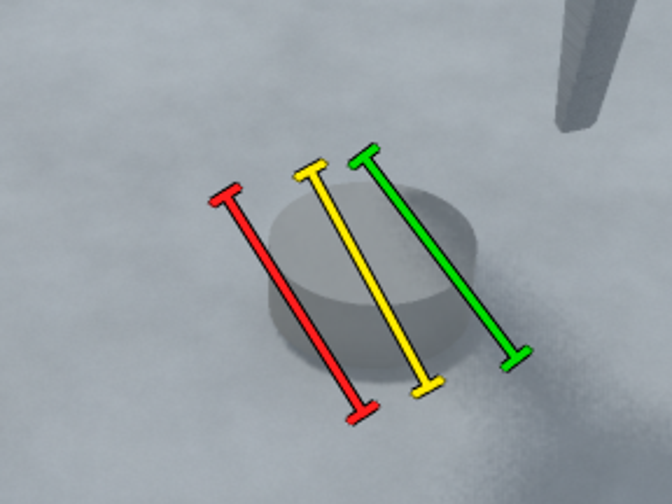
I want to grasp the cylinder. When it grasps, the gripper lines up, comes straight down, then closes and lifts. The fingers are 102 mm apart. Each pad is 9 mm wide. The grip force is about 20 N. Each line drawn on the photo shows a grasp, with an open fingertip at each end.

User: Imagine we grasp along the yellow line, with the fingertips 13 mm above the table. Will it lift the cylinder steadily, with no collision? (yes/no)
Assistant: yes
